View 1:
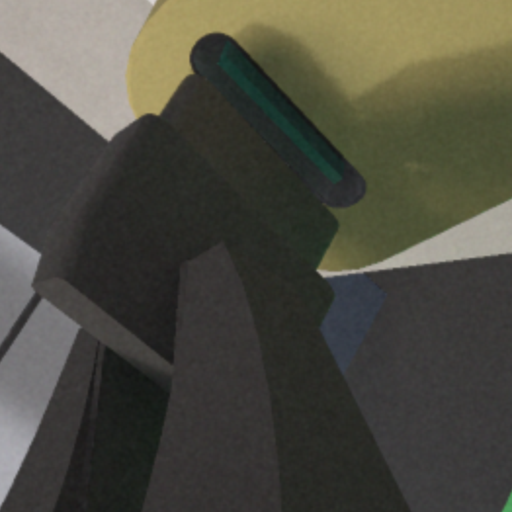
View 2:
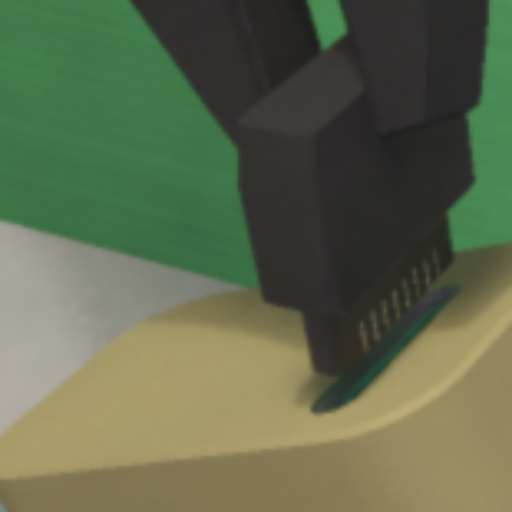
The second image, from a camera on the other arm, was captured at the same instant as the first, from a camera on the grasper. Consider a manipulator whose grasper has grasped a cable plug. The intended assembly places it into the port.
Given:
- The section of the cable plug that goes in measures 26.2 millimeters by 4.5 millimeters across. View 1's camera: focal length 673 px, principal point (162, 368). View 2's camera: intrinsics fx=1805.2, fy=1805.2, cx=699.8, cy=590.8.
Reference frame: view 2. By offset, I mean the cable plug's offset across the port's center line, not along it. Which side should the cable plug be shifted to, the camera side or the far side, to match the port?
The far side, 1.2 mm.

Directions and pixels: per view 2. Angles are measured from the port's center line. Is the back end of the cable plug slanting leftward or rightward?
It slants rightward.

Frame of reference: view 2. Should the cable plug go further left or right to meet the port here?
left

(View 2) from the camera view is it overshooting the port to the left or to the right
to the right

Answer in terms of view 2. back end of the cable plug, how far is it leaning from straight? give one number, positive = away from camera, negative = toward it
-15°

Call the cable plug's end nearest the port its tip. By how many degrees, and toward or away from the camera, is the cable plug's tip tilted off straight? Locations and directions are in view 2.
15 degrees, away from the camera.
